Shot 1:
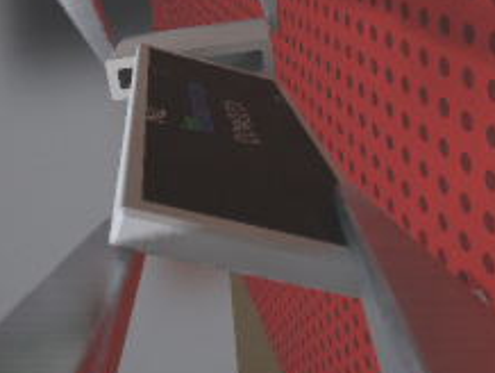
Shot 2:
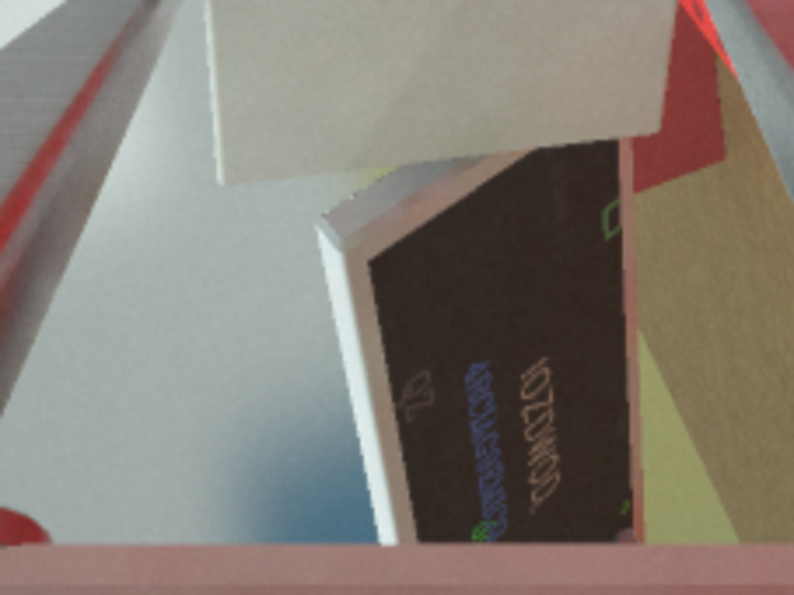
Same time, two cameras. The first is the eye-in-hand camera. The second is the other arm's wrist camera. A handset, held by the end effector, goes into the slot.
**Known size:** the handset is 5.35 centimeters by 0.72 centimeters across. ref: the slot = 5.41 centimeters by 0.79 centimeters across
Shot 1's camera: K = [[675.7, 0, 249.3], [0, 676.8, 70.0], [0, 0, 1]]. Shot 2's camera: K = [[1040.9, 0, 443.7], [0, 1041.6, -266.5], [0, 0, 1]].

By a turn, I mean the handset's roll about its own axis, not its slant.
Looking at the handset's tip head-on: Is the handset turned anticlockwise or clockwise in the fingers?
anticlockwise

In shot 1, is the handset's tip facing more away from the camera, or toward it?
away
